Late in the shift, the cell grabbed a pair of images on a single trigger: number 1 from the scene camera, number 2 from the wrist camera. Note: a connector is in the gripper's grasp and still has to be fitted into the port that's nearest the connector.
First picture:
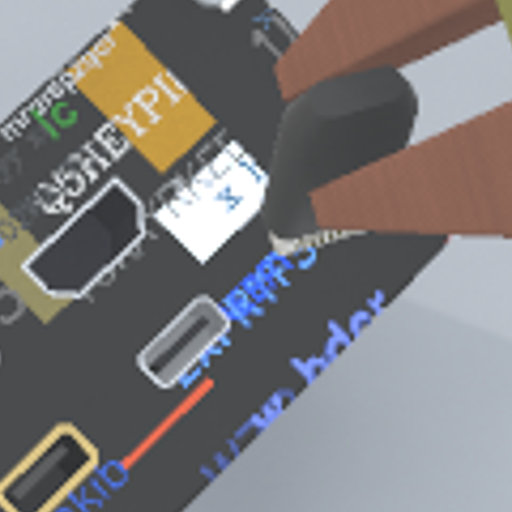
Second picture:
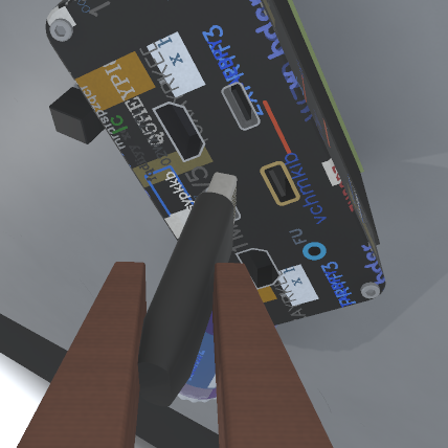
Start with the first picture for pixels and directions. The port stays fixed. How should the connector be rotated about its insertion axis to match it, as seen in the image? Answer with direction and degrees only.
counterclockwise 28 degrees
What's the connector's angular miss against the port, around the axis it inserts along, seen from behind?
28 degrees clockwise
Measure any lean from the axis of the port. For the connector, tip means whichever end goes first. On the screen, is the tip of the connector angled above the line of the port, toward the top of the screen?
No
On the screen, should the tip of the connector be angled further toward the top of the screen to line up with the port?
Yes
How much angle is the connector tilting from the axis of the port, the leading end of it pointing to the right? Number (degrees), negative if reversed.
12
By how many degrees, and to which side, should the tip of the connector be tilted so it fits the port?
12° to the left
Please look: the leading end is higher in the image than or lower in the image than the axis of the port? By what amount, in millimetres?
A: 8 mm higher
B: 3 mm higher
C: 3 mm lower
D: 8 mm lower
B
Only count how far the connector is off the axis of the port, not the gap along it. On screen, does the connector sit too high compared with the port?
Yes
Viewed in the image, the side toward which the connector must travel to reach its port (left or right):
Left
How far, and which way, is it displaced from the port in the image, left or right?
3 mm right
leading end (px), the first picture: (318, 228)
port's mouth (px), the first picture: (184, 341)
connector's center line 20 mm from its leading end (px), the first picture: (337, 162)
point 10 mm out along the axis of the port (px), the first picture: (205, 323)
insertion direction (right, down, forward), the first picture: [-0.38, 0.25, 0.89]
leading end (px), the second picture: (225, 197)
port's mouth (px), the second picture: (241, 106)
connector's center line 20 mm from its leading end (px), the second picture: (195, 276)
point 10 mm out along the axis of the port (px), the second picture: (239, 124)
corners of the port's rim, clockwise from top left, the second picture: (222, 89), (239, 82), (259, 122), (242, 129)
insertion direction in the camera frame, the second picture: [0.11, -0.52, 0.85]
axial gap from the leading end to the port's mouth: 48 mm
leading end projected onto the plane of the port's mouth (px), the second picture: (234, 92)
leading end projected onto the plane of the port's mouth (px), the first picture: (207, 321)
